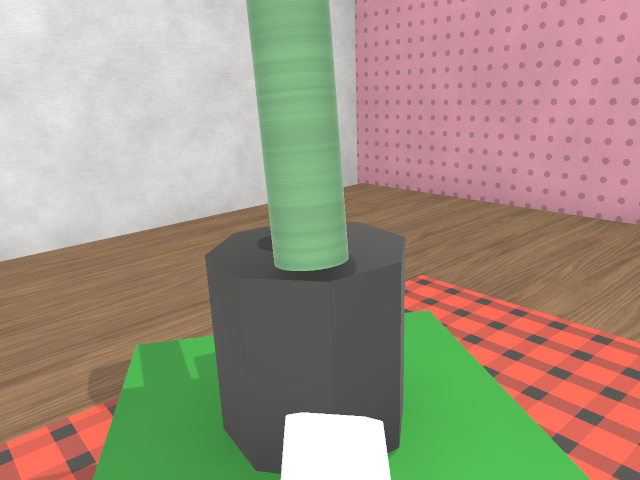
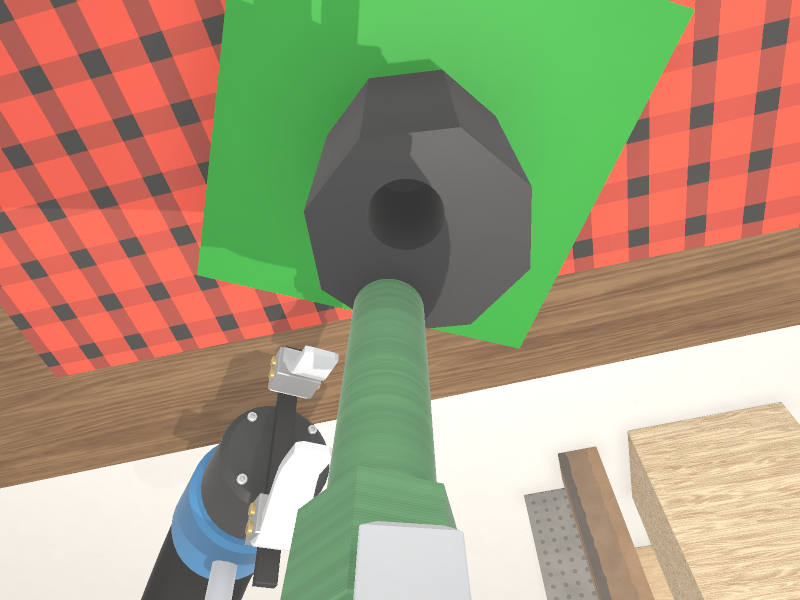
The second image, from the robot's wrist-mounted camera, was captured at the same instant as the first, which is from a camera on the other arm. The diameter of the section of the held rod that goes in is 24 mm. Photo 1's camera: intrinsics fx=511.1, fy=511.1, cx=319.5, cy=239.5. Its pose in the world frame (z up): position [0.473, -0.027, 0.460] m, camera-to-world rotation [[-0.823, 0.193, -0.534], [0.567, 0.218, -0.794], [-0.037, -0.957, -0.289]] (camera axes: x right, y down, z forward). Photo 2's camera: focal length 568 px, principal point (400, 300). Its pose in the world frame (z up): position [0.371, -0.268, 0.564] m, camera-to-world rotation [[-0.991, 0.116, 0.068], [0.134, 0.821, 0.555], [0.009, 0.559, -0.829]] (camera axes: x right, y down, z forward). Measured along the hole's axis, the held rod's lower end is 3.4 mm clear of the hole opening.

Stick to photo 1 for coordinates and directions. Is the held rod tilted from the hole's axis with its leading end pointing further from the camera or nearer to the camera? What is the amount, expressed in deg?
4.5 degrees nearer
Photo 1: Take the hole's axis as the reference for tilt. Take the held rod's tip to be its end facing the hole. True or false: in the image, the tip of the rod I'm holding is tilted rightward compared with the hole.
True
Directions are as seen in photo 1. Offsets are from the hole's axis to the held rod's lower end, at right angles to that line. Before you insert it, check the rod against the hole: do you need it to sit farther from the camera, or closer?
Farther
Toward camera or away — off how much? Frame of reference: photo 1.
33.1 mm toward the camera.
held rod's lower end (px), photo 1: (311, 260)
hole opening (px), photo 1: (287, 242)
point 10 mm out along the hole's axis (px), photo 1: (285, 216)
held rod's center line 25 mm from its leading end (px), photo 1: (304, 183)
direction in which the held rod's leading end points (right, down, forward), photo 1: [0.08, 0.97, 0.21]
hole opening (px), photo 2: (406, 215)
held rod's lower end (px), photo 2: (388, 310)
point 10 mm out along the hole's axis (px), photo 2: (406, 230)
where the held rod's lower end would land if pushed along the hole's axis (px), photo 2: (388, 304)
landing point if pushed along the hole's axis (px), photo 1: (311, 270)
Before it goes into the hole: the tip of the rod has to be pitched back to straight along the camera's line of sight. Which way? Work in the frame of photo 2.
Toward the lens
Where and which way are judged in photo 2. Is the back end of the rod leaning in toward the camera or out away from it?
toward
